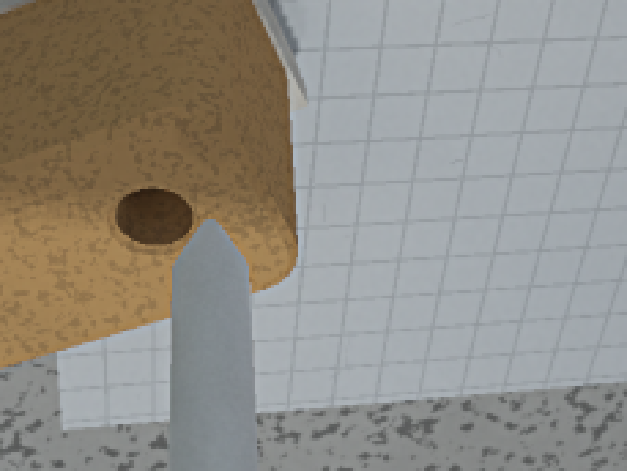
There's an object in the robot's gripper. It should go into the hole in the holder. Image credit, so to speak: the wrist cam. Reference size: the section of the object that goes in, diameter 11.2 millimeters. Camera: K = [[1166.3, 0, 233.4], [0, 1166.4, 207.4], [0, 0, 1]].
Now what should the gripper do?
Shift the object 8.9 mm left and 8.9 mm farther from the camera. Then guide it straight in.
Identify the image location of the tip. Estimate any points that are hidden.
(210, 225)
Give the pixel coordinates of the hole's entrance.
(154, 222)
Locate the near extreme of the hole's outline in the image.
(154, 193)
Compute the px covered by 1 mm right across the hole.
6.1
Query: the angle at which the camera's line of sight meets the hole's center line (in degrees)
43
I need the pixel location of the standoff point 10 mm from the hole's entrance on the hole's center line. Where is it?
(150, 265)
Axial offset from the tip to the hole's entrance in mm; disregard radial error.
9.7 mm
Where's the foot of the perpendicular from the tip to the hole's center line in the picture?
(150, 264)
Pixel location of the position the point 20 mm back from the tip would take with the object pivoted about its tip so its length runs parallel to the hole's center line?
(208, 323)
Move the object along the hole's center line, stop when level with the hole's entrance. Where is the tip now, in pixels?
(211, 184)
